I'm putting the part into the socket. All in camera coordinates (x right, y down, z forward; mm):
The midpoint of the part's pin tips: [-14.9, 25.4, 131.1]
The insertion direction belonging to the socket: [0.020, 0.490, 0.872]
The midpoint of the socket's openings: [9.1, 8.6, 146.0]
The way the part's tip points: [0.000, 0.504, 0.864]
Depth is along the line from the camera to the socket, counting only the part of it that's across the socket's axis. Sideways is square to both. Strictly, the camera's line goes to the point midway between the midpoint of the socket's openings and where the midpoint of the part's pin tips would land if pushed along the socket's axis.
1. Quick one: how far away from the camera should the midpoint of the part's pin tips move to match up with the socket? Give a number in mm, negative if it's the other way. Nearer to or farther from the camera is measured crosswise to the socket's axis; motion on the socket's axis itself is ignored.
19.4
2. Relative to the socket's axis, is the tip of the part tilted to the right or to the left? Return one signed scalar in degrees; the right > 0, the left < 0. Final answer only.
-1
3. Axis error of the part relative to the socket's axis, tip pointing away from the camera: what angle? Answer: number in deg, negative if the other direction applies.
-1
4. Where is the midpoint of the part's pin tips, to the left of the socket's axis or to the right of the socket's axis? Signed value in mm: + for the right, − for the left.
-26.0
